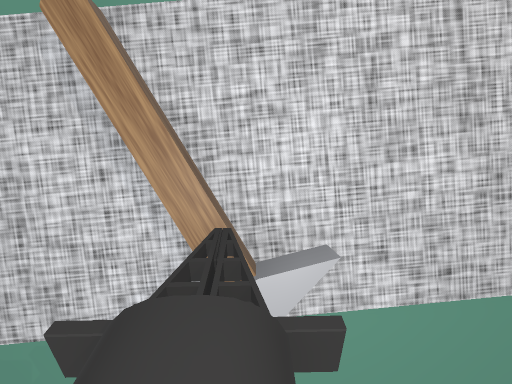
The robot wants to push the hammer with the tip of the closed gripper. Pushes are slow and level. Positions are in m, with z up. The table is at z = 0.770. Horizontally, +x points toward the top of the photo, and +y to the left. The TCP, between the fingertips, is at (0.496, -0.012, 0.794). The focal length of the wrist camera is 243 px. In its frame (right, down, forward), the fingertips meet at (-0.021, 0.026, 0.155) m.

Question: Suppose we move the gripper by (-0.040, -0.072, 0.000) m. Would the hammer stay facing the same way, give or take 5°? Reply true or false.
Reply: false

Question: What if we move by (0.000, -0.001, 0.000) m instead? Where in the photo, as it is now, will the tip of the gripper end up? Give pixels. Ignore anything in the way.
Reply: (224, 232)

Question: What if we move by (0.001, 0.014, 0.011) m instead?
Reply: (197, 235)
